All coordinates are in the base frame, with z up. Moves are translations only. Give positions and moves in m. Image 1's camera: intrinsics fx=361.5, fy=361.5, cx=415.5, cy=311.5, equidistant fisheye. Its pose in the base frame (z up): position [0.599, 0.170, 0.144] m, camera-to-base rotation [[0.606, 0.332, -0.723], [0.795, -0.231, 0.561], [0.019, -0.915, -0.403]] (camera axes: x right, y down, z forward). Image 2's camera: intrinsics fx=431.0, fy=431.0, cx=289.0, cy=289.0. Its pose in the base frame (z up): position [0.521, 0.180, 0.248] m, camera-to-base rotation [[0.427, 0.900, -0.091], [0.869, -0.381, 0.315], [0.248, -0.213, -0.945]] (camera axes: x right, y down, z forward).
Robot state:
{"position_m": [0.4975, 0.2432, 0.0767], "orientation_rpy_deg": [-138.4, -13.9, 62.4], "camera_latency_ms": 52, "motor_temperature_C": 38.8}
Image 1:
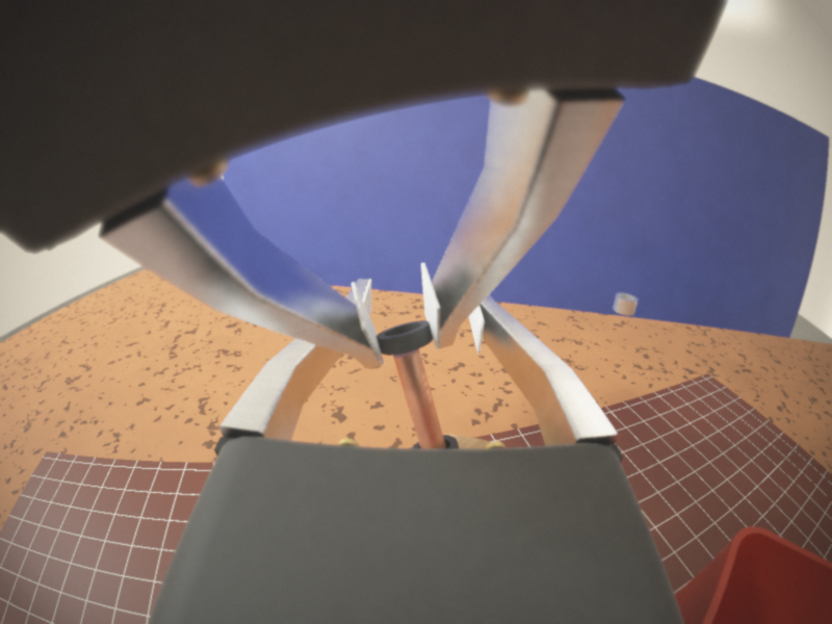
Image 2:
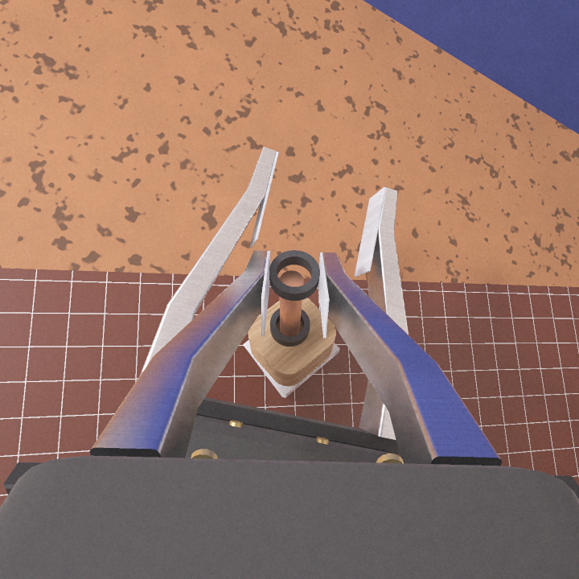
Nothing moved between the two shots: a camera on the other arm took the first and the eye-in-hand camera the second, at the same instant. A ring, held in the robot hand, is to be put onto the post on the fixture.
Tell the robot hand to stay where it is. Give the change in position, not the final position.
[0.0000, 0.0000, 0.0000]
